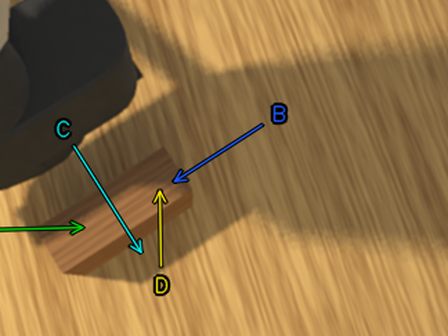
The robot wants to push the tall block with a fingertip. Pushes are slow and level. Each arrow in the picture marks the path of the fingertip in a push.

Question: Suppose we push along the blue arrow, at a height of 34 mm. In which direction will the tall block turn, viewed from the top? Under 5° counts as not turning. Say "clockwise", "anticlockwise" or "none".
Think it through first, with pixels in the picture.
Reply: The push goes from [262, 125] to [174, 181].
In the picture, it goes mostly left.
The center of mass is at [121, 216].
The push's line passes through the center of mass.
Pushing left, through the center of mass, slides it with almost no turn.
Answer: none
